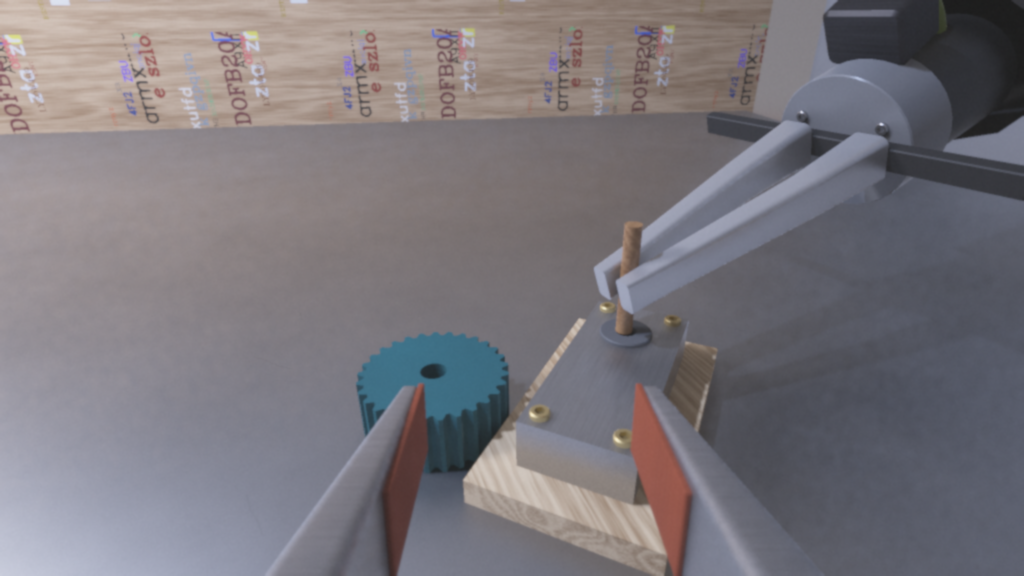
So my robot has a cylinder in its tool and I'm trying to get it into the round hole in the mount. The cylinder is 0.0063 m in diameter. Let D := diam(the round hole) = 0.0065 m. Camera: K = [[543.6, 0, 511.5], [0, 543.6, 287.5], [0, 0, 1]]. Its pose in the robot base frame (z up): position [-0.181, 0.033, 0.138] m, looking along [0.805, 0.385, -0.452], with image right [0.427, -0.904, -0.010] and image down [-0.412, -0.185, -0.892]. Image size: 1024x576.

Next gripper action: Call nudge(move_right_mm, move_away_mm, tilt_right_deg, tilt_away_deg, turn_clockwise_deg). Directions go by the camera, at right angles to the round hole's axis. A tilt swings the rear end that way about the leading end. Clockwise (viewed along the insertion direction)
nudge(0.9, 0.0, 0, 0, 0)

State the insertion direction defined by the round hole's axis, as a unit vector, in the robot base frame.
[0.00, 0.00, -1.00]

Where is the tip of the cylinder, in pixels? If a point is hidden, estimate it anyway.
[623, 330]

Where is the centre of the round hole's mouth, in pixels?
[626, 330]

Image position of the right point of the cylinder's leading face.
[632, 331]

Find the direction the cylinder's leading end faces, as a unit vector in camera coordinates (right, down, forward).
[0.01, 0.89, 0.45]

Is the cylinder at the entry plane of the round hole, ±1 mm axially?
Yes

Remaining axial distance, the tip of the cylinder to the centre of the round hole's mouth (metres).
0.0002 m

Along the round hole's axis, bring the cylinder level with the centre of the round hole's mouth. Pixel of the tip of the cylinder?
[623, 330]

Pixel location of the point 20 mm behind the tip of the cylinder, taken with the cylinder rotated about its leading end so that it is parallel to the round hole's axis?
[628, 283]

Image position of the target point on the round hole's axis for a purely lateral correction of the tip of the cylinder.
[626, 330]
